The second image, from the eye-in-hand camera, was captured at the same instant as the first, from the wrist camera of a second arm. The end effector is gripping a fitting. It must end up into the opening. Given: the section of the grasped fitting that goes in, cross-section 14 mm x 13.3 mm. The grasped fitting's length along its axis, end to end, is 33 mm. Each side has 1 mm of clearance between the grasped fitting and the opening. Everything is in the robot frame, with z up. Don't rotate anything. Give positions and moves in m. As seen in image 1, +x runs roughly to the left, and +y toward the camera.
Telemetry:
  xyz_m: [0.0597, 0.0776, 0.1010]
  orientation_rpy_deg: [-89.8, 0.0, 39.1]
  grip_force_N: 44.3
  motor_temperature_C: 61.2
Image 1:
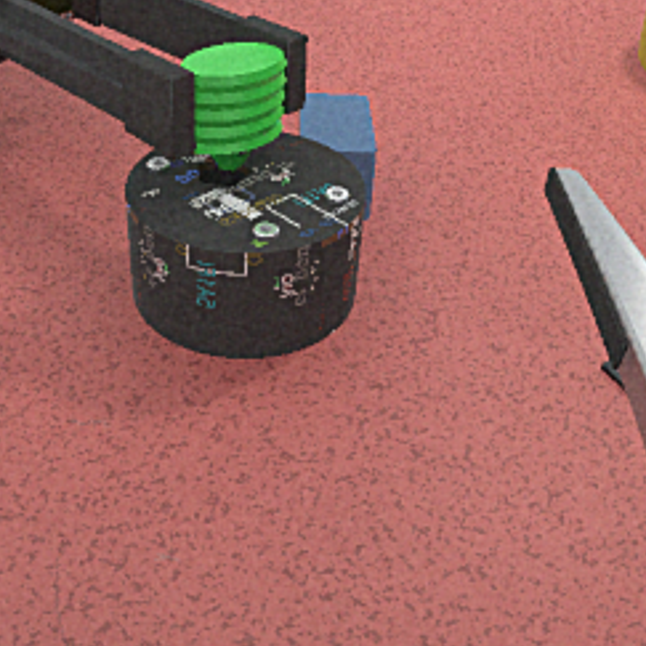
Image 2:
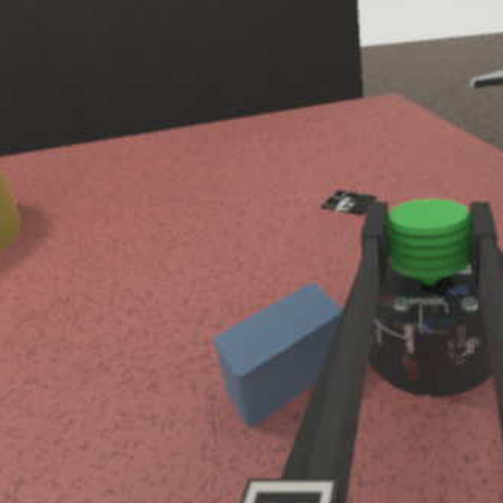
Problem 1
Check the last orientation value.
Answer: [-89.8, 0.0, 39.1]
